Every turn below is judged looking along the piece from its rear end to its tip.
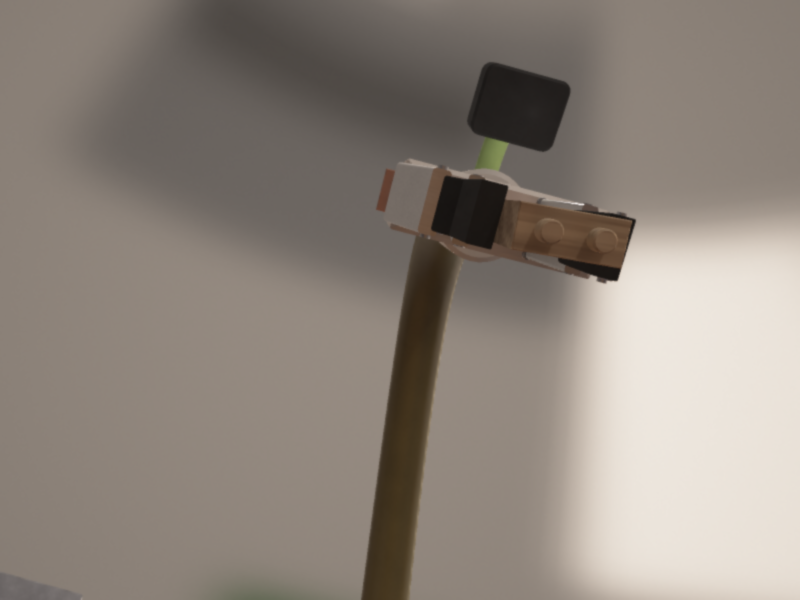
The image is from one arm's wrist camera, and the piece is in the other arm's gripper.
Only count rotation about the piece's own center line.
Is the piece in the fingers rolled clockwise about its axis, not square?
Yes
